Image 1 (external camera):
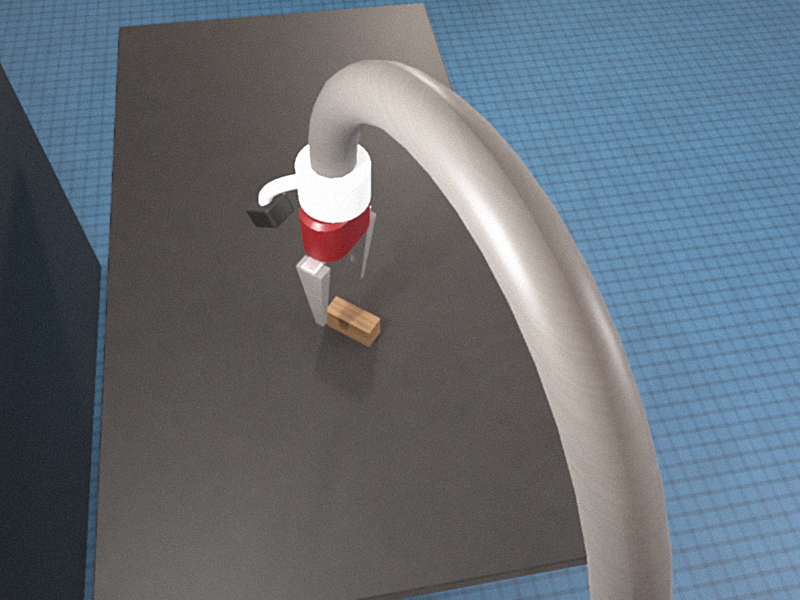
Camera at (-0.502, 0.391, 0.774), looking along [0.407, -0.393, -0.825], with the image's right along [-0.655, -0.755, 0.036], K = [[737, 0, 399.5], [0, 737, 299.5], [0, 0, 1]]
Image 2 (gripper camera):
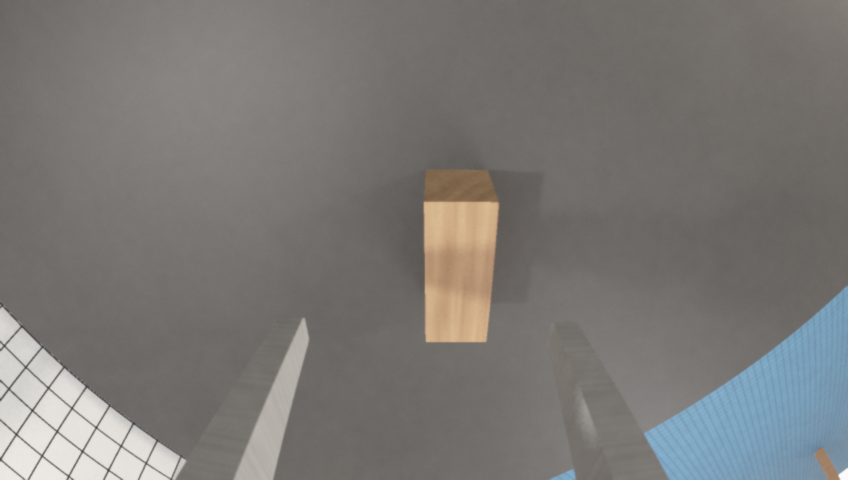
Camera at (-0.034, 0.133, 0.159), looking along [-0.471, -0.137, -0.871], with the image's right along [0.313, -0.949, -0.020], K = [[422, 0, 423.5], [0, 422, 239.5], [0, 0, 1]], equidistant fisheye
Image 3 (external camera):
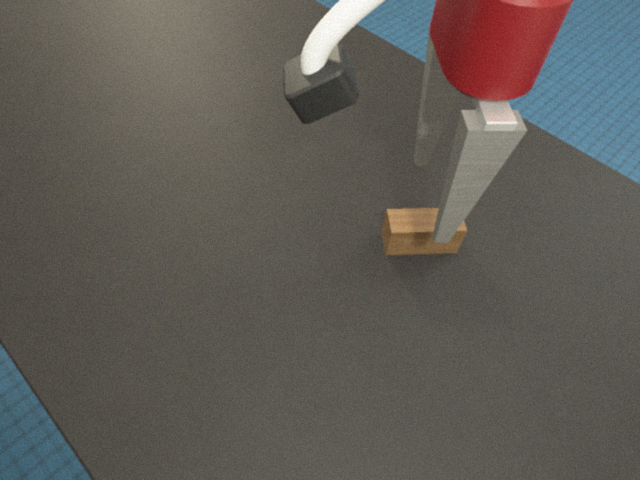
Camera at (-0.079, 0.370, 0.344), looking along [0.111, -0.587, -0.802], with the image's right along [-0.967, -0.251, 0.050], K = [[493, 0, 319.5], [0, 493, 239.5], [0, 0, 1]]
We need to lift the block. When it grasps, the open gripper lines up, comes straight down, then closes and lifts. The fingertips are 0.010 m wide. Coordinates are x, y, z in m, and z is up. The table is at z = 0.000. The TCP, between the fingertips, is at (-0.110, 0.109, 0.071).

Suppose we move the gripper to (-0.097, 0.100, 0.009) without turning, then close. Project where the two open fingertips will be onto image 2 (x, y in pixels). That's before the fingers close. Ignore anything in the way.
(372, 205) and (548, 208)

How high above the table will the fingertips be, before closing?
0.009 m

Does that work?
Yes.

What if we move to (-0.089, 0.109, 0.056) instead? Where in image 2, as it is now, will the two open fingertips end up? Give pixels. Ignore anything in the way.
(330, 242) and (571, 246)

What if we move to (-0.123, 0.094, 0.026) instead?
(364, 286) and (541, 288)
